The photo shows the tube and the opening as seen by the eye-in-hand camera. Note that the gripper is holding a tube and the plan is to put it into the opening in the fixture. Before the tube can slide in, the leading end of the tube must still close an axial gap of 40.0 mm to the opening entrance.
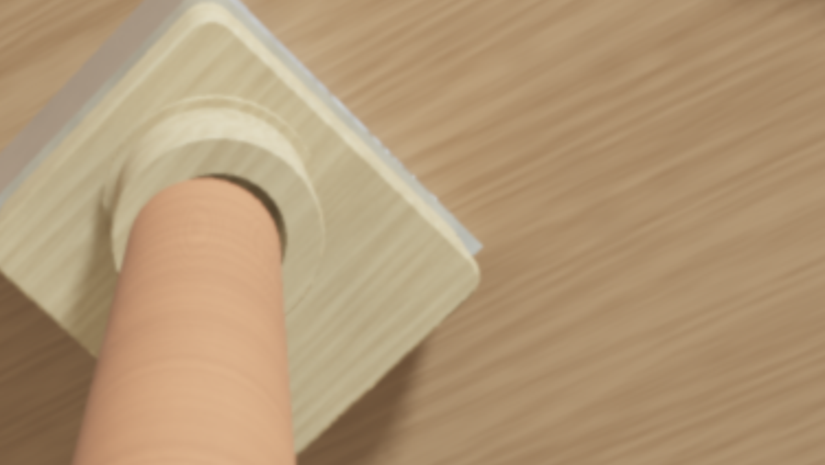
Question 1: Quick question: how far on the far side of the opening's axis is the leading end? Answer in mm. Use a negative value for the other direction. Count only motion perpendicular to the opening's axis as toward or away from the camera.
-9.9
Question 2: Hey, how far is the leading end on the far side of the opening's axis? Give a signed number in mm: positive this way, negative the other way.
-9.9
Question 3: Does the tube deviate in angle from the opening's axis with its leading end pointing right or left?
right
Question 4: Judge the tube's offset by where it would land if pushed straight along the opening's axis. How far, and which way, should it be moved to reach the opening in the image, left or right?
2.7 mm right
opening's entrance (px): (217, 241)
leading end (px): (202, 253)
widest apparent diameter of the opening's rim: 139 px
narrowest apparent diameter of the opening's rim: 132 px
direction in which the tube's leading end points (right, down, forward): [0.10, -0.33, 0.94]
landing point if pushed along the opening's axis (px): (195, 191)
